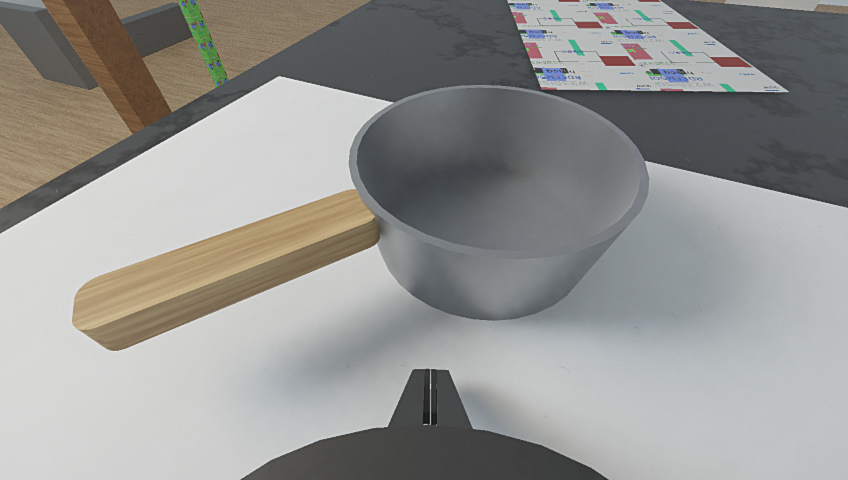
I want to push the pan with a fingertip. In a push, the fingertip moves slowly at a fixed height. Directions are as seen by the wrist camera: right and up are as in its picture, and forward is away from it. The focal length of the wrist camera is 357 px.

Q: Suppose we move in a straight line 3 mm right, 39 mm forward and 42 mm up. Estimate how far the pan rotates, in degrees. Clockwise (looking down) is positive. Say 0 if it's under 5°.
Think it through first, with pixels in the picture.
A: The push goes from (430, 374) to (434, 256).
In the picture, it goes mostly up.
The center of mass is at (474, 207). Projected to the push's height, it's at (472, 221).
The push's line passes left of the center of mass.
Pushing up, left of the center of mass, turns it clockwise.
Answer: 7

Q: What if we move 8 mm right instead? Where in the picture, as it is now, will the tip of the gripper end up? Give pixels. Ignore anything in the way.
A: (451, 374)
